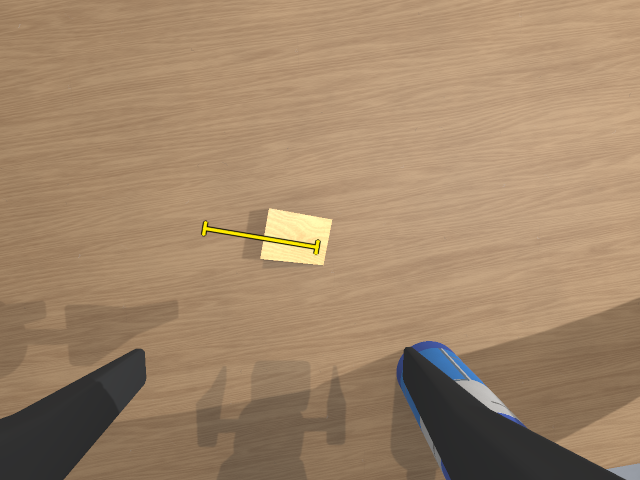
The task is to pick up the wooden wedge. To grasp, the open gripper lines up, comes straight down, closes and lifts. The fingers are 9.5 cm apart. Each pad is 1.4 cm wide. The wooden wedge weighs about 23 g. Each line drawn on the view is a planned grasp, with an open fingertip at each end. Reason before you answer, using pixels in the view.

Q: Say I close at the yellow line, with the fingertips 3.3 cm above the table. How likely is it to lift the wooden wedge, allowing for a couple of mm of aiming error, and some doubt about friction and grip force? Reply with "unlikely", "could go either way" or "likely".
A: Open fingertips: [204, 228] and [316, 247]
Way in: clear.
Between the pads: nothing. They close 0.7 cm short of it.
Answer: unlikely
